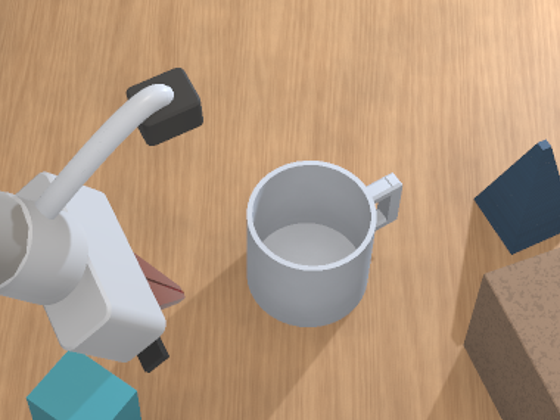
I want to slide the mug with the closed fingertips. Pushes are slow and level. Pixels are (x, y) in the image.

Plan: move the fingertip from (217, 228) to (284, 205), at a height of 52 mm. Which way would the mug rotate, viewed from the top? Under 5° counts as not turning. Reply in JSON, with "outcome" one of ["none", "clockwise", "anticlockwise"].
{"outcome": "clockwise"}
